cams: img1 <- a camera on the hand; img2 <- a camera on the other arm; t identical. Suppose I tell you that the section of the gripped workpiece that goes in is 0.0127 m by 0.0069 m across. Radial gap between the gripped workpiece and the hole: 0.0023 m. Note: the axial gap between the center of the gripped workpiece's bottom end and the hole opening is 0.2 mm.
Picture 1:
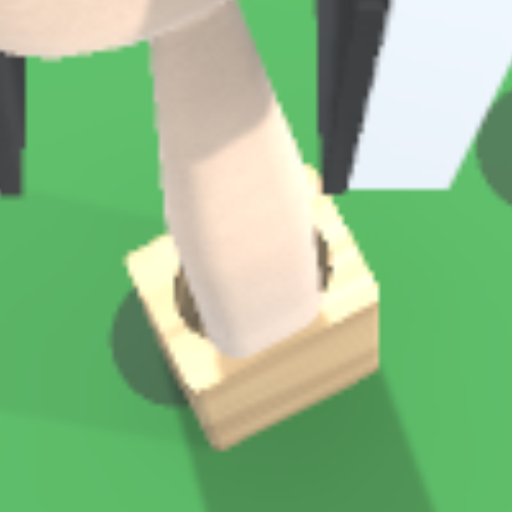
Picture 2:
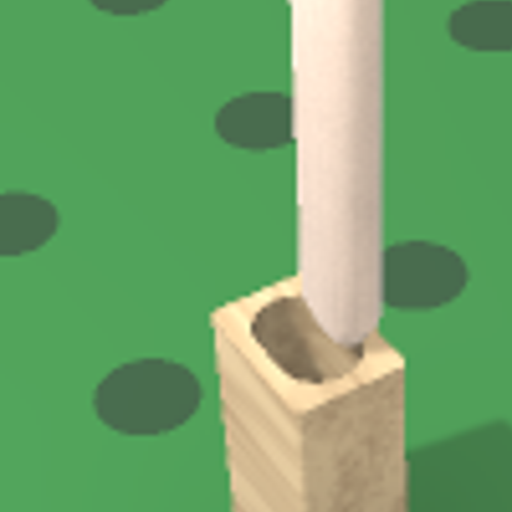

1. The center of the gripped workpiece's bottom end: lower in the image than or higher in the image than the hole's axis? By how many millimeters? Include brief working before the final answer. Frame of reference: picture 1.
Leading end at x=265, y=318, hole at x=252, y=277
Gap along the axis ≈ 0.2 mm
Pushed straight in, it lands at x=265, y=319
Its miss has a component of 42.3 px down in the image
Scale that way ≈ 9.32 px/mm
Offset = 42.3 / 9.32 = 4.5 mm
Answer: 4.5 mm lower

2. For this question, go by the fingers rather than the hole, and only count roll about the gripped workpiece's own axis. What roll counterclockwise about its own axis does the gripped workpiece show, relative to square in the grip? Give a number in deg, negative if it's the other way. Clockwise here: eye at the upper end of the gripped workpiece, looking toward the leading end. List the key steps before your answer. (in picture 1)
Across its leading end, its midline runs from x=233, y=336 to x=297, y=301
Square in the fingers, that would run from x=229, y=319 to x=301, y=318
So it's rolled about 27° counterclockwise
Answer: 27

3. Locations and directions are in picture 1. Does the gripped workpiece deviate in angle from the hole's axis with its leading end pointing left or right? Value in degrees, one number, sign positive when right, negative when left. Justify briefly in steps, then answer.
Leading end at x=265, y=318
50 mm back along its center line: x=241, y=219
If it were straight, that would be at x=242, y=207
The difference has a component of 1.6 px left
At about 11.43 px/mm, that's 1.6 / 11.43 = 0.1 mm
Its upper end leans asin(0.1 / 50) = 0° that way
Answer: 0

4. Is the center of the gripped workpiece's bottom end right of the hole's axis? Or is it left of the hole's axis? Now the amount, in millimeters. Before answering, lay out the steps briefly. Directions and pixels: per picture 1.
Leading end at x=265, y=318, hole at x=252, y=277
Gap along the axis ≈ 0.2 mm
Pushed straight in, it lands at x=265, y=319
Its miss has a component of 12.7 px right
Scale that way ≈ 9.51 px/mm
Offset = 12.7 / 9.51 = 1.3 mm
Answer: 1.3 mm right

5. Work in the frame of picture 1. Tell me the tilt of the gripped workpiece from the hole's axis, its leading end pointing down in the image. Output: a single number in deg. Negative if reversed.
-1

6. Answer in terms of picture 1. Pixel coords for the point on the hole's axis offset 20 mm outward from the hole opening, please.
x=243, y=234

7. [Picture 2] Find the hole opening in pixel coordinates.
x=306, y=338

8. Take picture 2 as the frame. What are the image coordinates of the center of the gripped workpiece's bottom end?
x=340, y=327

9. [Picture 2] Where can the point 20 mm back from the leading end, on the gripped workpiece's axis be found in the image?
x=338, y=208

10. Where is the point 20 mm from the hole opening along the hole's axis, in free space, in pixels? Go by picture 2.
x=299, y=219

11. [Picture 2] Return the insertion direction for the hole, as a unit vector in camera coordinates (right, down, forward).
[0.06, 0.68, 0.73]

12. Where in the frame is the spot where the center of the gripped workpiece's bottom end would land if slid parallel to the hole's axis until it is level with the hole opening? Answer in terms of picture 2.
x=341, y=328

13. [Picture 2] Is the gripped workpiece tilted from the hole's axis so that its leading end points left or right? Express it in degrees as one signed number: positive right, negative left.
-1
